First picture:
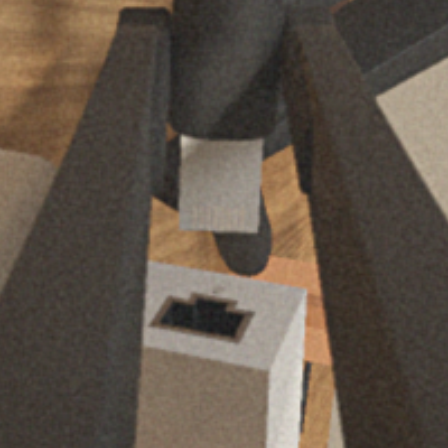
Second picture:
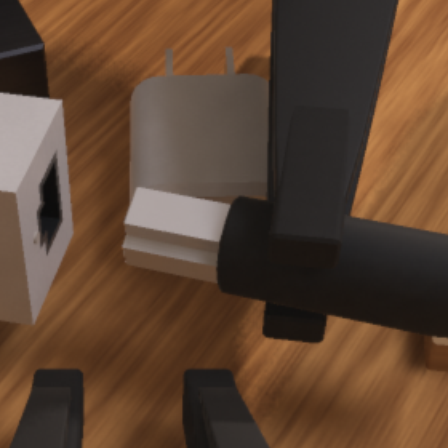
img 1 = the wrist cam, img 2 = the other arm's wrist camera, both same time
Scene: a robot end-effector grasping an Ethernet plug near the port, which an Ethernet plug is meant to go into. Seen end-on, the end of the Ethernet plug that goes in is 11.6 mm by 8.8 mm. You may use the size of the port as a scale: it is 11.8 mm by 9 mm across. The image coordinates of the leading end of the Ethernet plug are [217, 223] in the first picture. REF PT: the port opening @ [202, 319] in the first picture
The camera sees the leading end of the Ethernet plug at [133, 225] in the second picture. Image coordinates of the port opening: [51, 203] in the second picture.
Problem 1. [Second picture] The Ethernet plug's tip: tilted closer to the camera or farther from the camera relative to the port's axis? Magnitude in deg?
farther, 3°
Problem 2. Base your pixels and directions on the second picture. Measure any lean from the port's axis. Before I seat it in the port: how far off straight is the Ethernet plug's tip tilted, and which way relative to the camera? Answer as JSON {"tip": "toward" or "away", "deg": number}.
{"tip": "away", "deg": 3}
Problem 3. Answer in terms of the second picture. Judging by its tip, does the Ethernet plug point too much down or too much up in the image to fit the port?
up
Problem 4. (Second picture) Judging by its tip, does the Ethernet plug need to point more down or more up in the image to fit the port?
down
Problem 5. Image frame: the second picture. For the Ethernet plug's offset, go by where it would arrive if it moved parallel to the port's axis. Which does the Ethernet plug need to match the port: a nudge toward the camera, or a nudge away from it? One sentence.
It needs a nudge away from the camera.
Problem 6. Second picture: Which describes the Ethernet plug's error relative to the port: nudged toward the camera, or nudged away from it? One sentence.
It's nudged toward the camera.
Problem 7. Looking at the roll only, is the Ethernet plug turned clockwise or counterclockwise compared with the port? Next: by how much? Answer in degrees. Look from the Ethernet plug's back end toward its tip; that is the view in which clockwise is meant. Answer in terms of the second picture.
counterclockwise, 18°
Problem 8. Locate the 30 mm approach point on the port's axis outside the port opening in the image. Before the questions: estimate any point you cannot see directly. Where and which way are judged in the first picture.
[206, 135]
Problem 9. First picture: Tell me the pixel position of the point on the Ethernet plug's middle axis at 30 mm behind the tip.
[226, 27]
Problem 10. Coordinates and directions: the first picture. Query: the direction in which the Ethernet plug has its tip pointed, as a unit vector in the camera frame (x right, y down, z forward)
[-0.04, 0.97, 0.25]
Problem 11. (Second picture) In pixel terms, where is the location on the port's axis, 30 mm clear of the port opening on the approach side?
[236, 229]
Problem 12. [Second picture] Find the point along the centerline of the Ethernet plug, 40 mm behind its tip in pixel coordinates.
[394, 277]
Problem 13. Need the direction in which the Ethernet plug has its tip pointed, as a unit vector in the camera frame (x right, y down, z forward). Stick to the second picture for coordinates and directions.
[-0.94, -0.23, 0.24]
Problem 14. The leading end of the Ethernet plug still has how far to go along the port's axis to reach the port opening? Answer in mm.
15 mm
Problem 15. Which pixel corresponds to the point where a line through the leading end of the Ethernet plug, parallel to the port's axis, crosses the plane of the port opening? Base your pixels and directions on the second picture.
[44, 212]
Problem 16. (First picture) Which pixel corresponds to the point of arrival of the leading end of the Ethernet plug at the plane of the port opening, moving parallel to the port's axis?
[215, 308]
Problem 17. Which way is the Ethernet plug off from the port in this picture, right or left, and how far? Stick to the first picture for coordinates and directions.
Right, 2 mm
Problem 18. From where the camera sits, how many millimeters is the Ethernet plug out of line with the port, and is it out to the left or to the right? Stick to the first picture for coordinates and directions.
2 mm, to the right
